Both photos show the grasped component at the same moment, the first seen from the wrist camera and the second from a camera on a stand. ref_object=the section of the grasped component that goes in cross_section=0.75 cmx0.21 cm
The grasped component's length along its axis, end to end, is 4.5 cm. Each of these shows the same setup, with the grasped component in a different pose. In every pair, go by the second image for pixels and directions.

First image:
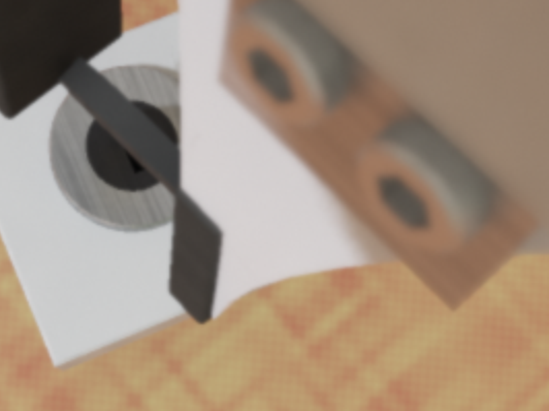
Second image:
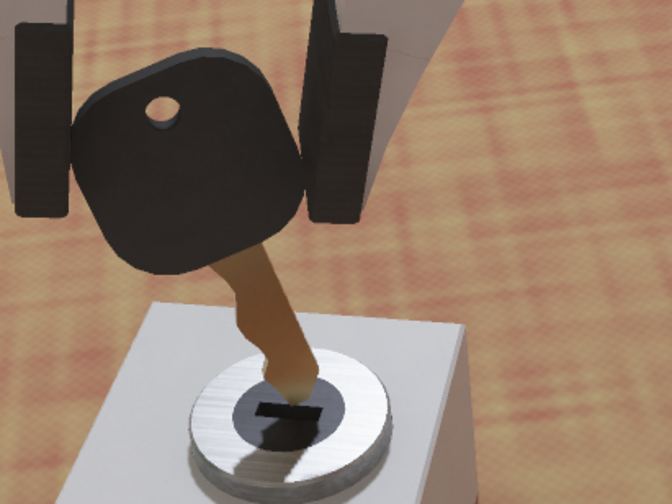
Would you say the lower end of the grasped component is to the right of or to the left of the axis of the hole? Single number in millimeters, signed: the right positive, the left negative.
+1

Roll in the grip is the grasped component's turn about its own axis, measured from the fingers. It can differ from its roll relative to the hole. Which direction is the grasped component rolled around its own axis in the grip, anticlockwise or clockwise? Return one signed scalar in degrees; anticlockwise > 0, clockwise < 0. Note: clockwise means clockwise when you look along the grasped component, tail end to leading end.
+2

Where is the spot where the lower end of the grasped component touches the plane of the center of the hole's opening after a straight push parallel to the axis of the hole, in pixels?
(300, 408)

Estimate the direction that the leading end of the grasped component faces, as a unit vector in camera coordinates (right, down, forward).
[0.37, 0.85, 0.38]

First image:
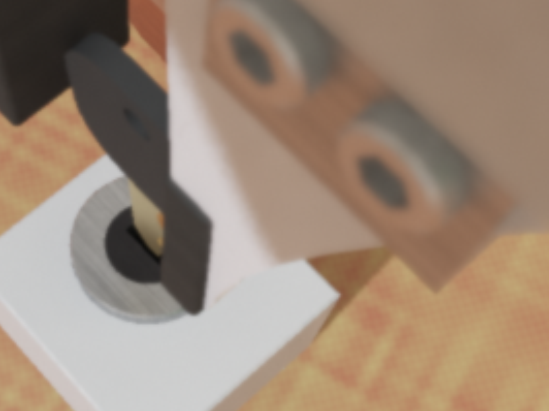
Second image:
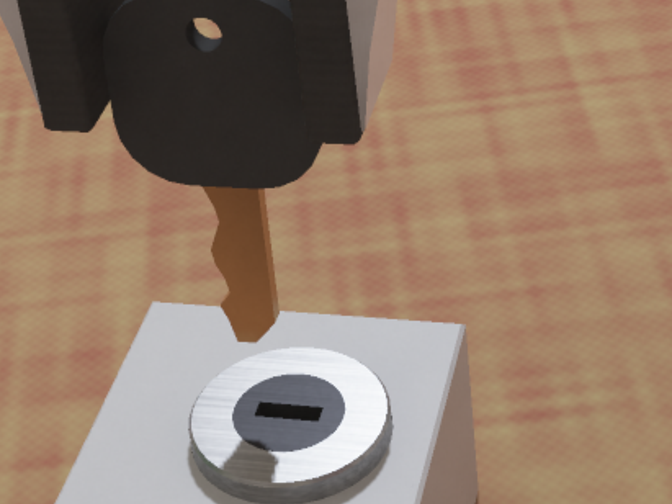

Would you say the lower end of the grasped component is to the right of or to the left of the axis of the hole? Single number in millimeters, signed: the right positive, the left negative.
-3

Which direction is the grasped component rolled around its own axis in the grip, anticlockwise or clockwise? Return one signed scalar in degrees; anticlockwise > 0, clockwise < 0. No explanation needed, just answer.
0

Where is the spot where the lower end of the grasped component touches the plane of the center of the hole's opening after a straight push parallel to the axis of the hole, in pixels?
(259, 398)

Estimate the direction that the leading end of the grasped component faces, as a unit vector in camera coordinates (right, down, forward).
[0.10, 0.87, 0.48]

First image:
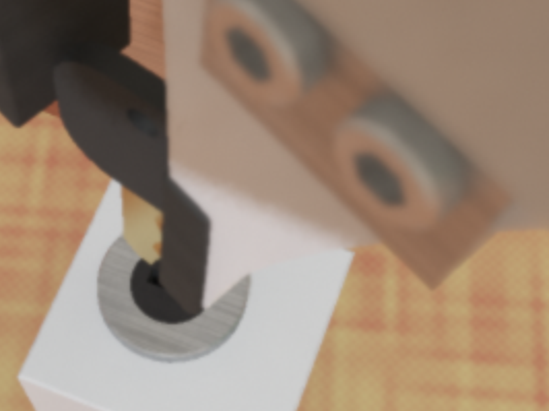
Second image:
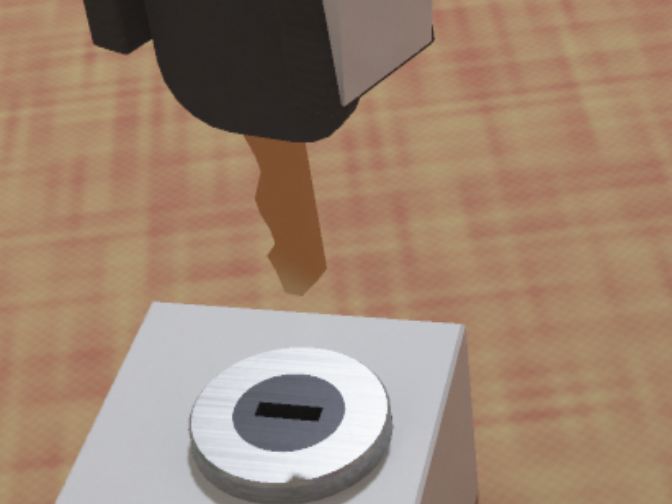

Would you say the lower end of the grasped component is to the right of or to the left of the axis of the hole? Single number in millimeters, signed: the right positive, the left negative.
+3

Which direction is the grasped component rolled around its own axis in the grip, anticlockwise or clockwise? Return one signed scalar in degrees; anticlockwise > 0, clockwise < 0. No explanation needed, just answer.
+12

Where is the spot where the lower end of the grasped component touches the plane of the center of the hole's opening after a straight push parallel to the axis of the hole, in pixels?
(312, 396)

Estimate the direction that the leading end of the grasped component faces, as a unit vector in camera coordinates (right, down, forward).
[0.15, 0.85, 0.50]
